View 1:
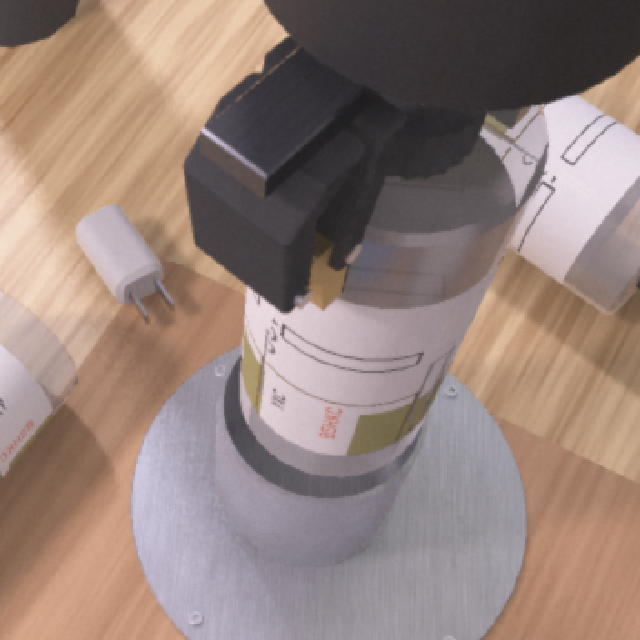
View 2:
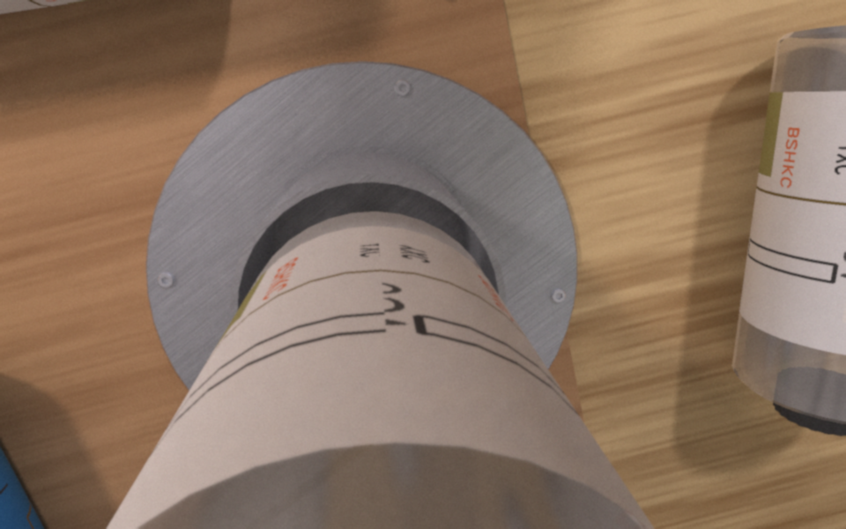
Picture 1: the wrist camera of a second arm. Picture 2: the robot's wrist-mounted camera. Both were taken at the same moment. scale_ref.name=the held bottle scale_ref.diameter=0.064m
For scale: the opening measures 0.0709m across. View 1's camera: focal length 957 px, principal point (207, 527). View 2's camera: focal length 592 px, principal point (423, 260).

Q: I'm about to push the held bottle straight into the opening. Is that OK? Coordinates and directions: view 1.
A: Yes. It's lined up and straight, so guide it straight in.
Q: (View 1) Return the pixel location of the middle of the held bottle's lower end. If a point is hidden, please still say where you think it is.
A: (331, 393)
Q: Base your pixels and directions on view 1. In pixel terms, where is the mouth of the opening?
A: (323, 405)
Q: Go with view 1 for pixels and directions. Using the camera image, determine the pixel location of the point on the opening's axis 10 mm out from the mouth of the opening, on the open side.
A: (326, 392)
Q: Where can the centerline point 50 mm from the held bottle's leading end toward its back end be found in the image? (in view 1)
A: (354, 312)
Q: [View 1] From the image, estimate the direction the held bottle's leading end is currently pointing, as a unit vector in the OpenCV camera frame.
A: [-0.01, 0.35, 0.94]
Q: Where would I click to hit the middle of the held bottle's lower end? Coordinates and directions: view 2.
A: (373, 332)
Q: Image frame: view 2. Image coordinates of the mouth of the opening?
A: (371, 312)
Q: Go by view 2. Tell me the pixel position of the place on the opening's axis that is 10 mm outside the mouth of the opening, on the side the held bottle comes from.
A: (371, 325)
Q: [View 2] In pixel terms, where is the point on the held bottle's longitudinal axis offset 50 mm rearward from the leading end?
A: (377, 441)
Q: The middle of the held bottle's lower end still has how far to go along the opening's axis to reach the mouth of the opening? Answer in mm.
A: 10.5 mm
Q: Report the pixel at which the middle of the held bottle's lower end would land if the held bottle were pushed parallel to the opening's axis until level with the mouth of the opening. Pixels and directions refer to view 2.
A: (373, 318)
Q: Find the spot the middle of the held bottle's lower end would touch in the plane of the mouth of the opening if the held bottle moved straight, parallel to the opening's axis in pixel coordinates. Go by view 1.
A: (328, 408)
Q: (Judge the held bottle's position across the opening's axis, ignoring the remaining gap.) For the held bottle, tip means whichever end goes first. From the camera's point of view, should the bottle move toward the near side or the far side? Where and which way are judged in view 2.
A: Toward the near side.
